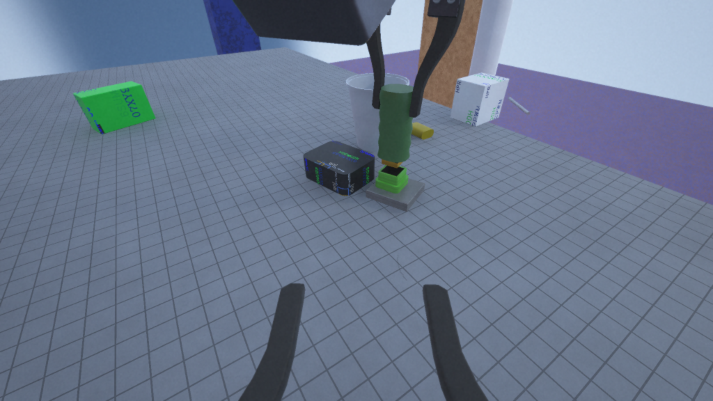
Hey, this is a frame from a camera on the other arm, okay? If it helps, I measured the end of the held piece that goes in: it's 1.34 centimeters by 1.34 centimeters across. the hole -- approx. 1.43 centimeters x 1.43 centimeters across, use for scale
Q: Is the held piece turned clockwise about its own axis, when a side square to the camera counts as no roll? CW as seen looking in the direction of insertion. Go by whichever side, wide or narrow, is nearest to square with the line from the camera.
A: Yes

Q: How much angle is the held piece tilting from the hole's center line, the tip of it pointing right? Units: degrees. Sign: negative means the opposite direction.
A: 0
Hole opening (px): (392, 169)
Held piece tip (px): (393, 162)
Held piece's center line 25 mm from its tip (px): (395, 132)
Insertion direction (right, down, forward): [0.01, 0.80, 0.59]
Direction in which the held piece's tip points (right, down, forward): [0.01, 0.80, 0.59]
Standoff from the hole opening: 6.8 mm
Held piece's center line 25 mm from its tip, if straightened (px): (395, 132)
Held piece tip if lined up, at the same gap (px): (393, 162)
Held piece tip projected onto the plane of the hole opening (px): (392, 170)
